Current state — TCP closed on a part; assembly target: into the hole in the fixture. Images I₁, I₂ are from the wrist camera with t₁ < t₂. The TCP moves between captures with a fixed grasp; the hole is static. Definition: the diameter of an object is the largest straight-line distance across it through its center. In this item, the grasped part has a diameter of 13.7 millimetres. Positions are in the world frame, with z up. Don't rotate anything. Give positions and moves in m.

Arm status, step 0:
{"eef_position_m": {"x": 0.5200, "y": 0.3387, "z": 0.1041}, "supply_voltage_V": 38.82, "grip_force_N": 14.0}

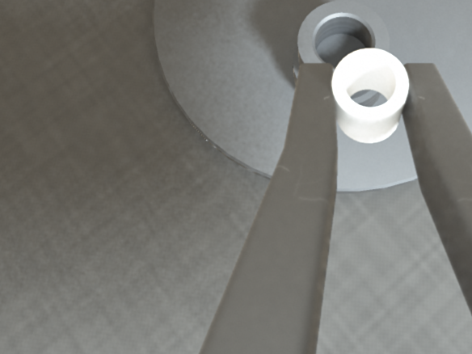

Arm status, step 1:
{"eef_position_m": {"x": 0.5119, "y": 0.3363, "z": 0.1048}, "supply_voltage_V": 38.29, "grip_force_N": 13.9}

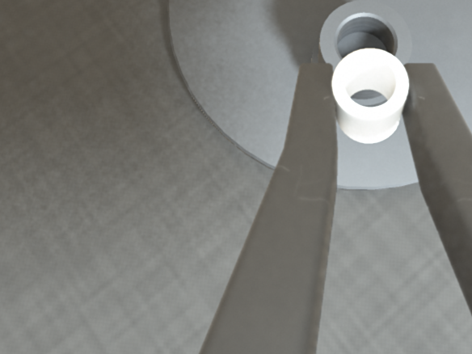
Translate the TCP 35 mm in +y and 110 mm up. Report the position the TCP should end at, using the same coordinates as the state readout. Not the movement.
{"x": 0.5119, "y": 0.3713, "z": 0.2148}

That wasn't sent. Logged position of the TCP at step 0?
{"x": 0.5200, "y": 0.3387, "z": 0.1041}

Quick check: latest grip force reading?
13.9 N
